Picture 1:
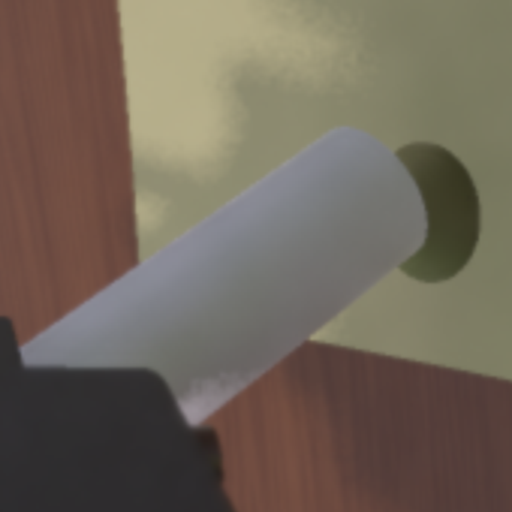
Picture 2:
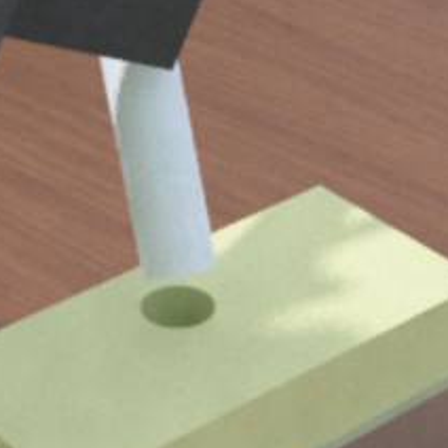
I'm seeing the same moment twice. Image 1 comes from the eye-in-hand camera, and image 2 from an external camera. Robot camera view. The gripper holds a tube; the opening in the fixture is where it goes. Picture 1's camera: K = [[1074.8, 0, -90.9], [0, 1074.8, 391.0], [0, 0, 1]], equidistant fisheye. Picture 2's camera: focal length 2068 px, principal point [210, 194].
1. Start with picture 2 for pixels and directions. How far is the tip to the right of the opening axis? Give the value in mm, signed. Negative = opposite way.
0.6
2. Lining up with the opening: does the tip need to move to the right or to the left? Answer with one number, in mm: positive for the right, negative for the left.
-0.6
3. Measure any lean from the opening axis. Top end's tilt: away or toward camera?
away
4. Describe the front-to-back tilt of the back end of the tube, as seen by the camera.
Leaning away from the camera
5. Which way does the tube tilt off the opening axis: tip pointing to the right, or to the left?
Right
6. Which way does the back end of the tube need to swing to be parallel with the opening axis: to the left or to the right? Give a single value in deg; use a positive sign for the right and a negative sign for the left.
10.3
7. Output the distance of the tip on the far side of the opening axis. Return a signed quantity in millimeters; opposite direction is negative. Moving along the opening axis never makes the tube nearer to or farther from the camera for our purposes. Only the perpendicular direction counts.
-3.9
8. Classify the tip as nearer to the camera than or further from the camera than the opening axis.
Nearer
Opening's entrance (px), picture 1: [425, 212]
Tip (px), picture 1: [371, 192]
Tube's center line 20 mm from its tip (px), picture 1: [252, 281]
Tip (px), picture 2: [180, 270]
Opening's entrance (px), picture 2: [177, 306]
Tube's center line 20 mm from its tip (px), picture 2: [163, 187]
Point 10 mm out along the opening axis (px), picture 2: [177, 271]
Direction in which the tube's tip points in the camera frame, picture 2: [0.19, 0.98, 0.10]
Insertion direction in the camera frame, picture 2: [0.00, 0.86, 0.52]
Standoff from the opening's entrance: 12.7 mm
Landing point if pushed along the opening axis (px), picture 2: [180, 315]
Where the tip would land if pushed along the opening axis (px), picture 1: [436, 186]
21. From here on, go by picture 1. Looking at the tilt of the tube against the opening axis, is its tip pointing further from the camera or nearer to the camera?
Nearer
